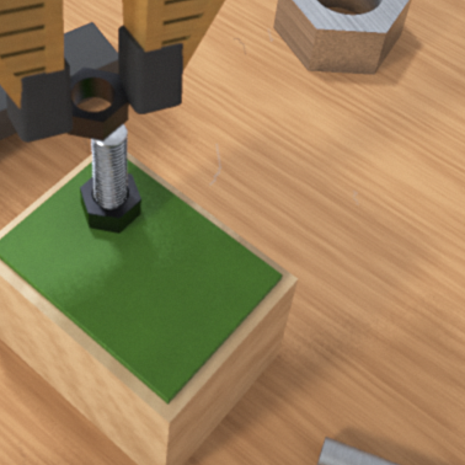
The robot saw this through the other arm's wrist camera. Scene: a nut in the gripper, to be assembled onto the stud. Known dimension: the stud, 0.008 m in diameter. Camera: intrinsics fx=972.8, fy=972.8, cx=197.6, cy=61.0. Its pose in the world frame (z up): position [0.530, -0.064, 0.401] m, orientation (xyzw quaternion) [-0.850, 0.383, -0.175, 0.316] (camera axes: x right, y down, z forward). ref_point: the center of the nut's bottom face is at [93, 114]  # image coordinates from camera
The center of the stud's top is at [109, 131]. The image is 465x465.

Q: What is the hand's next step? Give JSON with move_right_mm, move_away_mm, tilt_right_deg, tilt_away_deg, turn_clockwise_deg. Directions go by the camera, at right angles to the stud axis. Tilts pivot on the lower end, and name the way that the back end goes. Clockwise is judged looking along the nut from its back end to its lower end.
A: {"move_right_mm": 3.3, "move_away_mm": 3.4, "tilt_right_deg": -1, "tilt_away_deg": 2, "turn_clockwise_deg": 0}
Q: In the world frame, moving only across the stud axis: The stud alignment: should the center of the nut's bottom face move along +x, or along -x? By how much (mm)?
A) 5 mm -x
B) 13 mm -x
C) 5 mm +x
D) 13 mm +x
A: C
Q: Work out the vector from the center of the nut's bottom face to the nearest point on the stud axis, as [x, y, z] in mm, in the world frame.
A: [4.7, 0.1, 0.0]
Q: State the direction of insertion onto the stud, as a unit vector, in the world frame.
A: [0.00, 0.00, -1.00]
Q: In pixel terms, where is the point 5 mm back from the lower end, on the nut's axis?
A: [93, 99]
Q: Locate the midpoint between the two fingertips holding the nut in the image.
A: [96, 109]
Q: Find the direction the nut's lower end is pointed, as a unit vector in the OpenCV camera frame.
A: [-0.08, 0.64, 0.76]
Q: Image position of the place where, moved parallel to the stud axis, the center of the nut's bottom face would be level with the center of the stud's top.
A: [94, 144]
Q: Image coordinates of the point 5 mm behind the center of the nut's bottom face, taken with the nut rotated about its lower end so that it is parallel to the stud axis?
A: [92, 98]
